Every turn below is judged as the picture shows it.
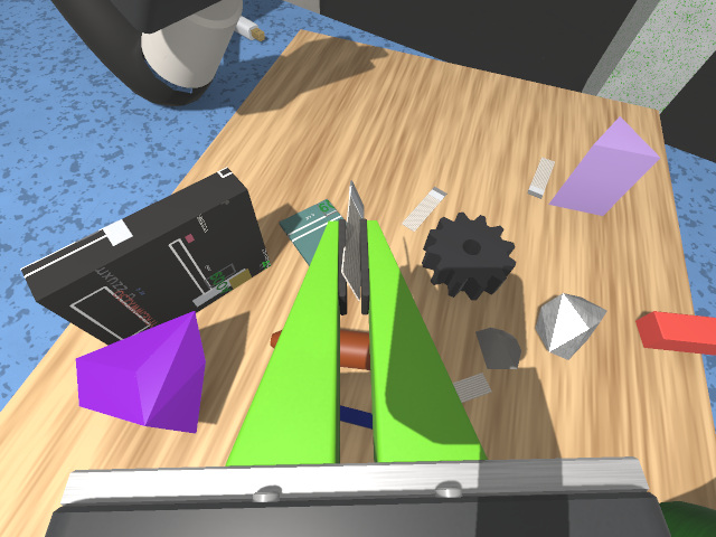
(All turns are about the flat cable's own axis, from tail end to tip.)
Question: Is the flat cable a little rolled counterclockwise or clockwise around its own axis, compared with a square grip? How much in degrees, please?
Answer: 22° counterclockwise
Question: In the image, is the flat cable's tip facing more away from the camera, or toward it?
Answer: Away
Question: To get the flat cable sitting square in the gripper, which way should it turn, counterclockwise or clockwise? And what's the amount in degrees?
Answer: 22° clockwise
